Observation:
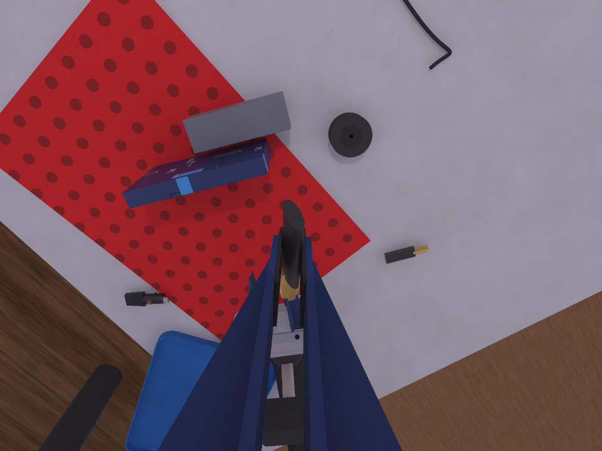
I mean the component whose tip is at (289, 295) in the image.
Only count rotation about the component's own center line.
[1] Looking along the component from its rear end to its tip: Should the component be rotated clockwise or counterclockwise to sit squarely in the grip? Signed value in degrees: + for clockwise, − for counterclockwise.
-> +20.6
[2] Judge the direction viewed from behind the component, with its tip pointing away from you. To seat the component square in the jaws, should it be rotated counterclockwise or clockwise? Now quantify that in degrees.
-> Clockwise, 20.6°
